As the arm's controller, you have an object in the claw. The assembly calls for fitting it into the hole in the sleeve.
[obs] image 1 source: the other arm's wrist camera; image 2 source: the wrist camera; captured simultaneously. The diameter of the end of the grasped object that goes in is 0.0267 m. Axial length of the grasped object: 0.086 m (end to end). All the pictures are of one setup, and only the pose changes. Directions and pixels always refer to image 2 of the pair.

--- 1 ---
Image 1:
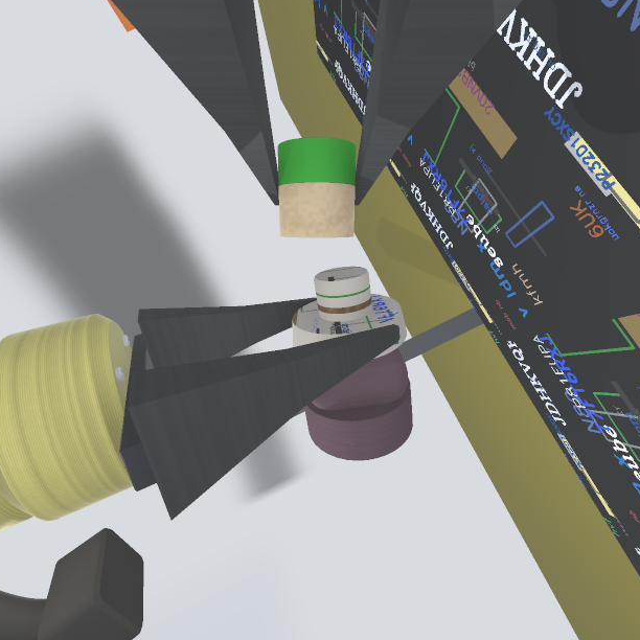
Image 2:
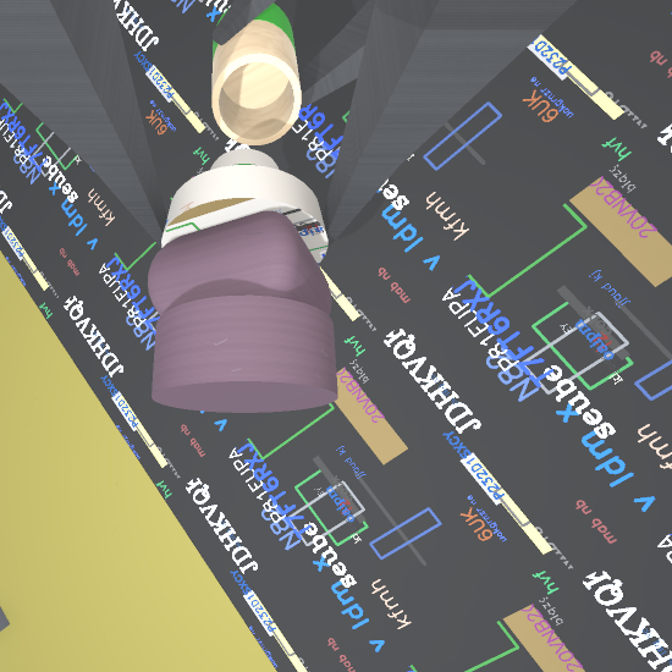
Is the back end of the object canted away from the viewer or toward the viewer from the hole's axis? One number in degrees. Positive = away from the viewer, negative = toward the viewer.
10
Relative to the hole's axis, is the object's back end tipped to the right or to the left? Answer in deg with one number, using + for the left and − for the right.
2
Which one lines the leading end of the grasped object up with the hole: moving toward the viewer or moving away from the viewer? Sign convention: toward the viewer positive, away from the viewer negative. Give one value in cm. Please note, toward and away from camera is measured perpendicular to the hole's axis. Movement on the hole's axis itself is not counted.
1.48
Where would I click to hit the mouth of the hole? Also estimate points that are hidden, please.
[256, 104]

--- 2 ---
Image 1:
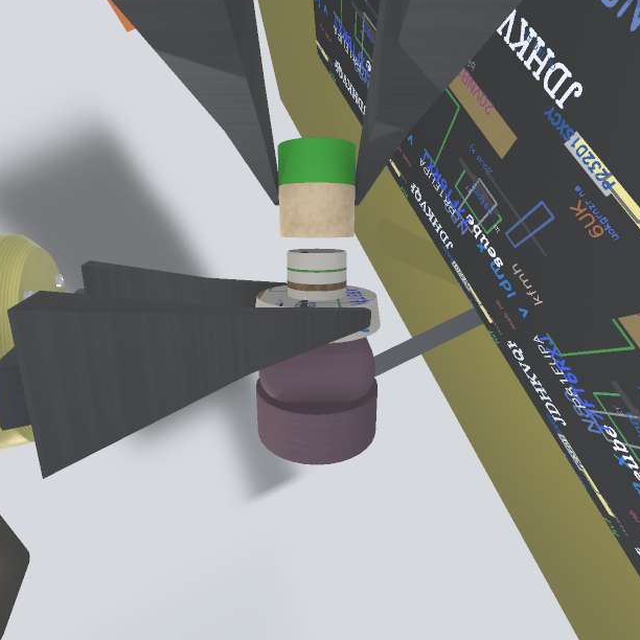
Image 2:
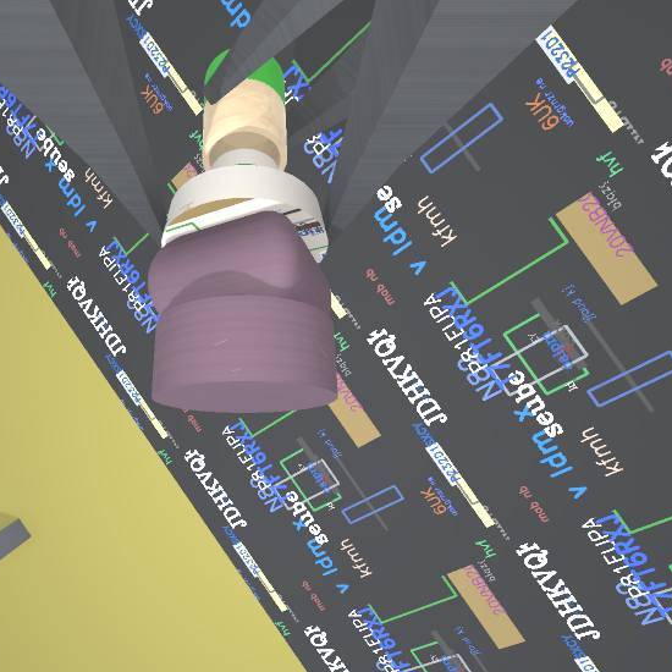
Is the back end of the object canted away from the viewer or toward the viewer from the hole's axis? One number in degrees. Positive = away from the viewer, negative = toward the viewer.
0
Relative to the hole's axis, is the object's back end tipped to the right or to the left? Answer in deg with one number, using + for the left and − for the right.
0
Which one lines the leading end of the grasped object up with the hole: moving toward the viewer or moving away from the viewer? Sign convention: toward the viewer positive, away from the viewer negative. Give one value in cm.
0.00
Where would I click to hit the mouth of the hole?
[244, 161]

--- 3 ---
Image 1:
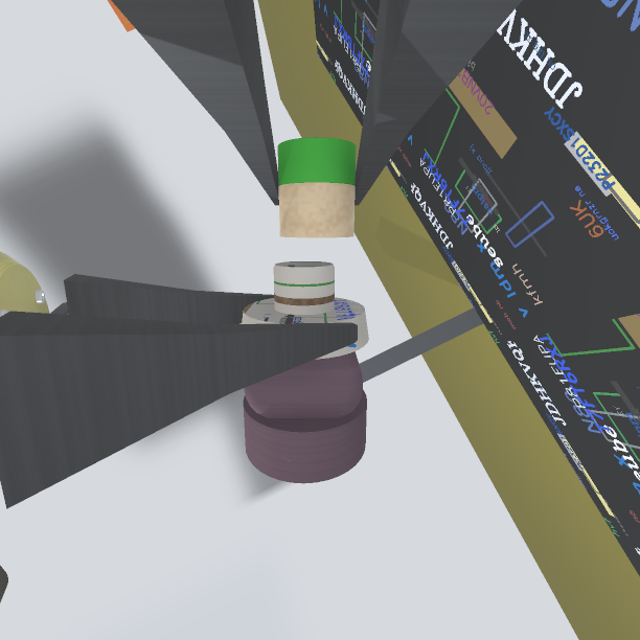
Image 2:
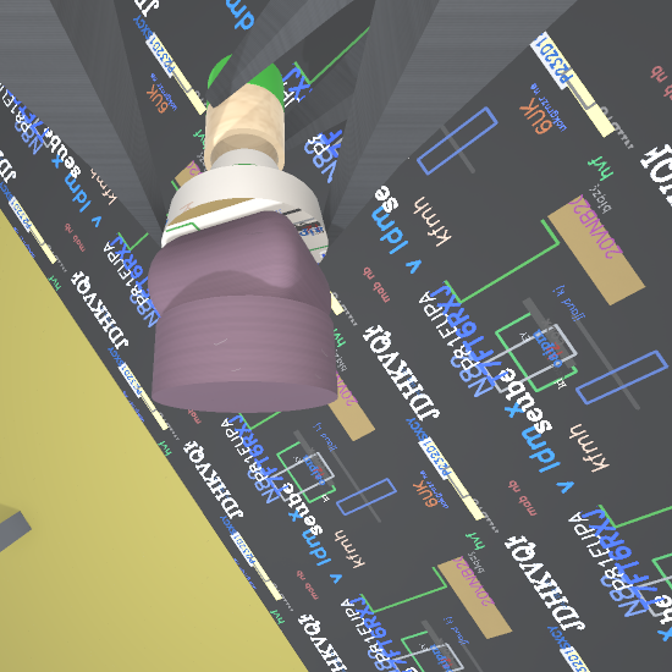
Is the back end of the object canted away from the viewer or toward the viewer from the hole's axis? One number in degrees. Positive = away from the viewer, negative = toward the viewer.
0
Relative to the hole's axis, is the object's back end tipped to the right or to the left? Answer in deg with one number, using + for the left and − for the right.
-1
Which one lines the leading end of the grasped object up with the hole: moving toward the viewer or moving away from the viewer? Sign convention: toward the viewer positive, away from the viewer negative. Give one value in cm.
-0.63
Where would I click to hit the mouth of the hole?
[244, 161]

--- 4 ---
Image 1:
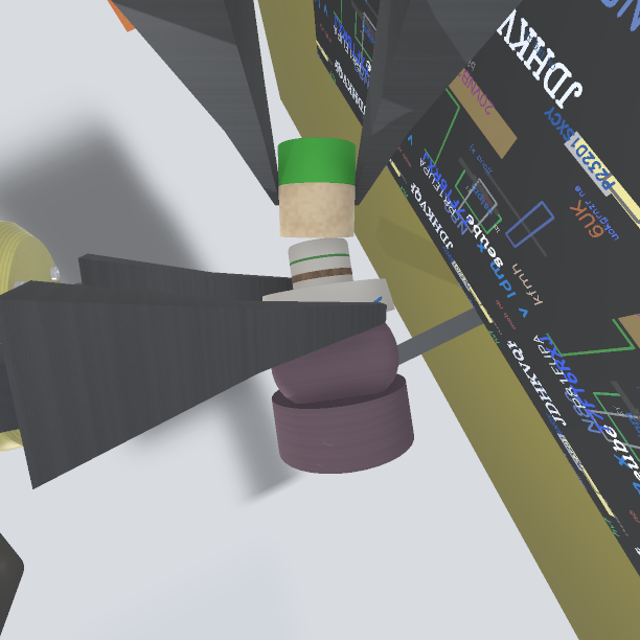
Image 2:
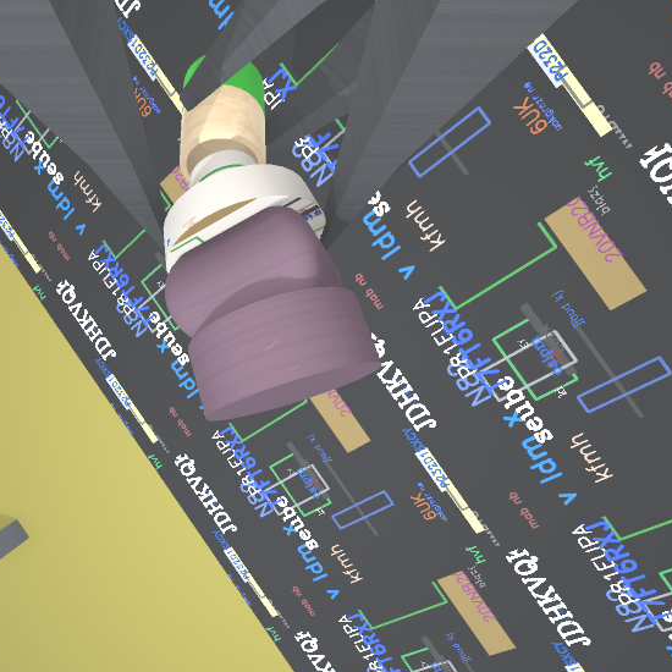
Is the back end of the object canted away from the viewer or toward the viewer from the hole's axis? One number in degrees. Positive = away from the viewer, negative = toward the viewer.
0
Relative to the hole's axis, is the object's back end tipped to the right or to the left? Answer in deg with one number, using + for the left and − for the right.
-16
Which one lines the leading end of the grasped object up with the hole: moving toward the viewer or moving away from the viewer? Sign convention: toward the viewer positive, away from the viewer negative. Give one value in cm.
0.03
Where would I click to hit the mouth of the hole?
[222, 167]

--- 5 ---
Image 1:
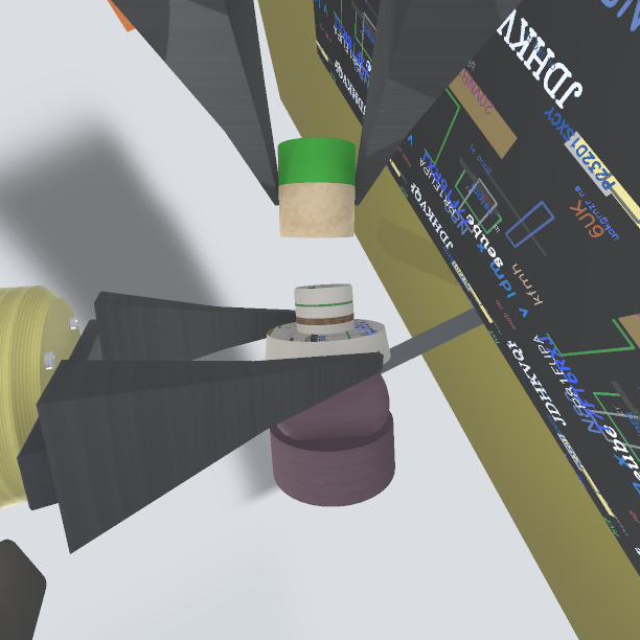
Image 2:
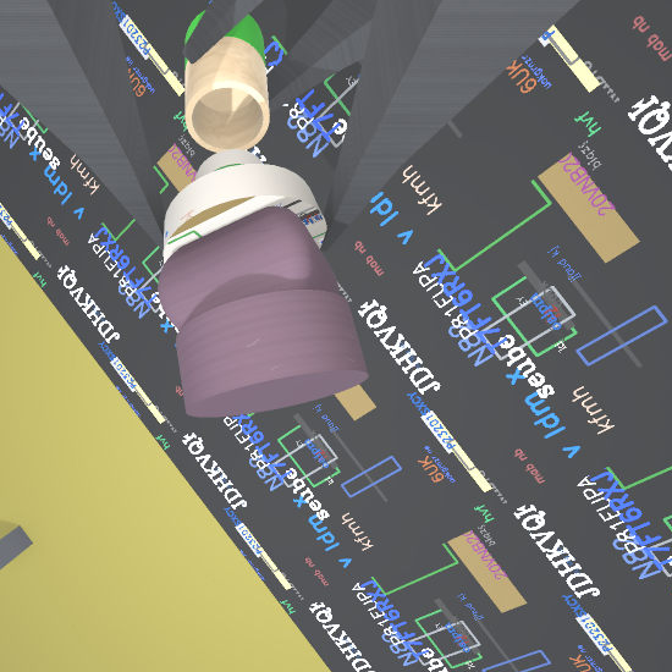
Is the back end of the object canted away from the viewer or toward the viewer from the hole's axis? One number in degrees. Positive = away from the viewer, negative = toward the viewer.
0
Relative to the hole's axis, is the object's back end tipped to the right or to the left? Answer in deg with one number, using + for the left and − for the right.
-8
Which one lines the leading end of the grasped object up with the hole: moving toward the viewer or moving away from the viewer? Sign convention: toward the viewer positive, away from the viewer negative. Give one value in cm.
0.32
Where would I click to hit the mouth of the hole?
[227, 121]
